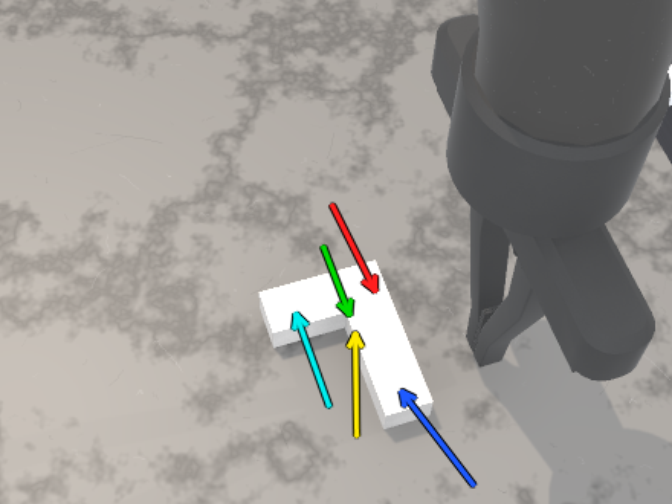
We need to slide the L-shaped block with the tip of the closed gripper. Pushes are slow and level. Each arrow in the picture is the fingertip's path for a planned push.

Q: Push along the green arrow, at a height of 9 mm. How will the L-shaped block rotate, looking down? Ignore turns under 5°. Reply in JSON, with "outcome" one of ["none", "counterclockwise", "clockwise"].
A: {"outcome": "none"}
